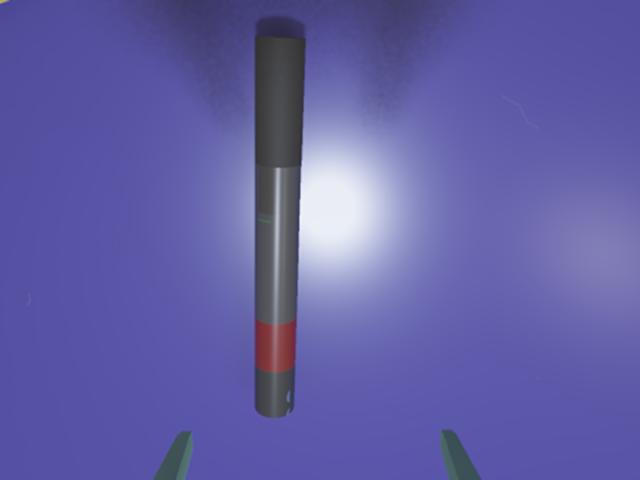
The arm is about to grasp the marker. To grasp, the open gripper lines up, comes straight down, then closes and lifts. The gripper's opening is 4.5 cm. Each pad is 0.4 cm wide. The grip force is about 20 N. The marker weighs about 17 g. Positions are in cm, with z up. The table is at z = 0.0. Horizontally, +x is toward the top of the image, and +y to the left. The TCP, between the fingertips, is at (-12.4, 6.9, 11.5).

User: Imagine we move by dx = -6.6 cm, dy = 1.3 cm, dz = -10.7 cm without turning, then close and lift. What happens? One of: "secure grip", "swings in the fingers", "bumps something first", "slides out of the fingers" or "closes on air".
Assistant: secure grip

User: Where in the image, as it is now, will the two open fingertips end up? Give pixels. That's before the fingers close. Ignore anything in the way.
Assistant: (225, 388) and (338, 387)
